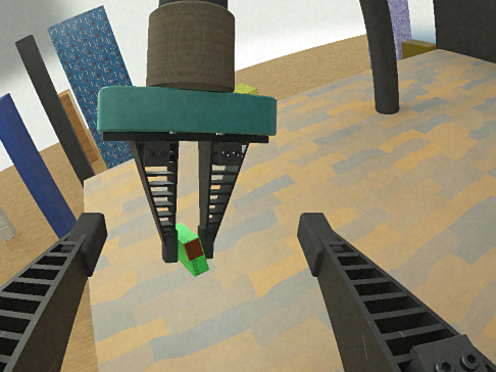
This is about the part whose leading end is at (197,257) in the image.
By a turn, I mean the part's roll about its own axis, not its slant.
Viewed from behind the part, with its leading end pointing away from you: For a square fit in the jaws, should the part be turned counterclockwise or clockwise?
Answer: counterclockwise
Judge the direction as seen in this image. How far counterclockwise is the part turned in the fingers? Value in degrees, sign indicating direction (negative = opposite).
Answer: 19
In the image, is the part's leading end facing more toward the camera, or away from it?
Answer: toward
